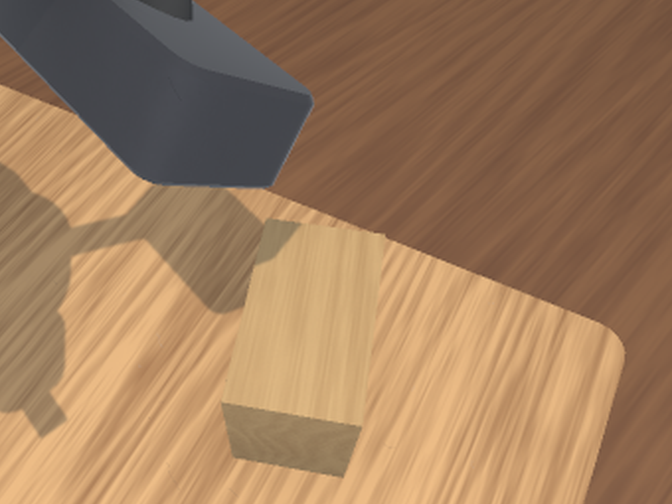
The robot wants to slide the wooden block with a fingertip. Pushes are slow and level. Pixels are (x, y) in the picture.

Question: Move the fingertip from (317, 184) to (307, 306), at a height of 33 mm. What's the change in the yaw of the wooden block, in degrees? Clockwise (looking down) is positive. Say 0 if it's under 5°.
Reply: 0
